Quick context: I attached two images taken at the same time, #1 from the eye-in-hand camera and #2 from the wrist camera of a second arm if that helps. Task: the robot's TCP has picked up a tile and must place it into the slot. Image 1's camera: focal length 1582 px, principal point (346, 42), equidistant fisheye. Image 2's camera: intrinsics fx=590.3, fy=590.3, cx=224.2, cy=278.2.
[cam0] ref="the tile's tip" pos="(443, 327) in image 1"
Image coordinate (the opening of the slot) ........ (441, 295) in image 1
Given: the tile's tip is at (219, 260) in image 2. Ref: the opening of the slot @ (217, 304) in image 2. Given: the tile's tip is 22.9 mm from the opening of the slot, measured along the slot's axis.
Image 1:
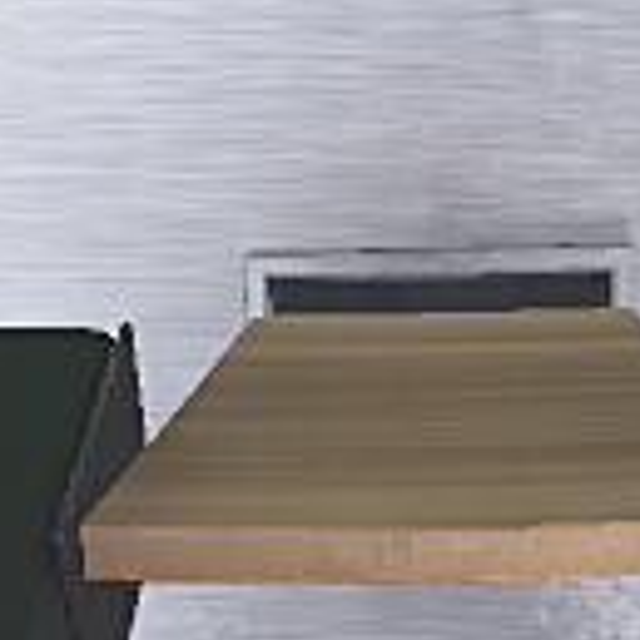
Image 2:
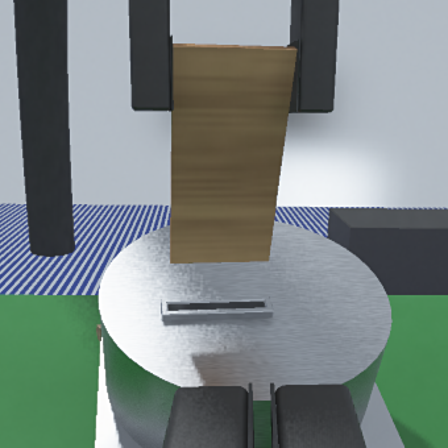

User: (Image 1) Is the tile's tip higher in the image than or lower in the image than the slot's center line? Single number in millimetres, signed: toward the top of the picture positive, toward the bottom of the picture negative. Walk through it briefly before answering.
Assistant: Tip at (443, 327), slot at (441, 295)
Gap along the axis ≈ 22.9 mm
Pushed straight in, it lands at (442, 299)
Its miss has a component of 4.5 px toward the bottom of the picture
Scale that way ≈ 8.13 px/mm
Offset = 4.5 / 8.13 = 0.6 mm
Answer: -0.6

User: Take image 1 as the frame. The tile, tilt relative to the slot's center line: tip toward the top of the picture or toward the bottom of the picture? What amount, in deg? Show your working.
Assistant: Tip at (443, 327)
50 mm back along its center line: (445, 424)
If it were straight, that would be at (445, 425)
The difference has a component of 0.9 px toward the top of the picture
At about 12.77 px/mm, that's 0.9 / 12.77 = 0.1 mm
Its back end leans asin(0.1 / 50) = 0° that way
Answer: 0°

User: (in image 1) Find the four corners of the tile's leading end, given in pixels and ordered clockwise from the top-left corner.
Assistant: (254, 316), (631, 307), (631, 336), (255, 345)

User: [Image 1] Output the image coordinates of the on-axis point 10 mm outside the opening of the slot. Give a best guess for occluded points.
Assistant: (441, 306)

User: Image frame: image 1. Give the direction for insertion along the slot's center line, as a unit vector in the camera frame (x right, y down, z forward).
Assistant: [0.06, 0.03, 1.00]

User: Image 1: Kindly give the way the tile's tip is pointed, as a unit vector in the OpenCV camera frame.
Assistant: [0.06, 0.03, 1.00]

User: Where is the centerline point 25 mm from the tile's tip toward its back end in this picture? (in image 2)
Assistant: (223, 207)

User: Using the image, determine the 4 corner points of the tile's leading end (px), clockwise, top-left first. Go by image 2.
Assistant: (169, 259), (267, 257), (268, 261), (170, 264)

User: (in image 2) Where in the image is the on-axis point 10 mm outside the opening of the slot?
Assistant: (218, 286)

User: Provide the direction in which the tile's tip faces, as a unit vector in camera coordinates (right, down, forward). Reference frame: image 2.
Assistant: [-0.06, 0.80, 0.60]

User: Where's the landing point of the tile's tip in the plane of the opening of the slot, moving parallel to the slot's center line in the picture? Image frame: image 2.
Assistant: (216, 303)

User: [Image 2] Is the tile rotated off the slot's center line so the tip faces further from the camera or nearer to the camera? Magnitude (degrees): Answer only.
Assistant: 0°

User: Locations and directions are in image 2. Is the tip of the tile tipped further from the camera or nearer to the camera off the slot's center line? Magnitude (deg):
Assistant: 0°
